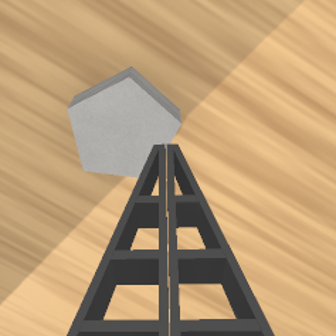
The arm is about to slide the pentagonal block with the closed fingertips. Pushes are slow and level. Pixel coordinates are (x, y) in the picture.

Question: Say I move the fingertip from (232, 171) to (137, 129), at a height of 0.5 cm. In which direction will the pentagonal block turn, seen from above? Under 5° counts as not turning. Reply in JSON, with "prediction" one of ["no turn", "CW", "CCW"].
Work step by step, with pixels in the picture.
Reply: In the picture, it goes mostly left.
The center of mass is at (124, 125).
The push's line passes through the center of mass.
Pushing left, through the center of mass, slides it with almost no turn.
Answer: {"prediction": "no turn"}
